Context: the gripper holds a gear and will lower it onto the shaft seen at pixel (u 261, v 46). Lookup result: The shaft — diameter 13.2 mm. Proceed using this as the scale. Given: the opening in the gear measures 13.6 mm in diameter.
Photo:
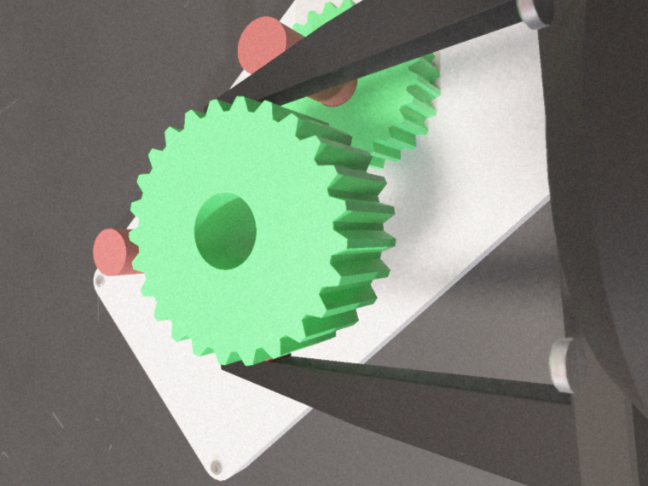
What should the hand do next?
Shift the gear 36.7 mm up in the image and 23.6 mm farther from the camera. Then guide it straight on.

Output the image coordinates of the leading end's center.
[285, 231]

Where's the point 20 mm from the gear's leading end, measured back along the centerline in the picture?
[228, 231]

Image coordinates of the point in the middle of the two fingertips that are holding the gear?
[221, 237]

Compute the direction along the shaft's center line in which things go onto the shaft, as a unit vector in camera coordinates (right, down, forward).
[0.56, 0.00, 0.83]

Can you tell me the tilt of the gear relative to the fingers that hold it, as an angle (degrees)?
75°

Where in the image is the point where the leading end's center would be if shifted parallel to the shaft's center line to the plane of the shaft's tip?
[304, 231]
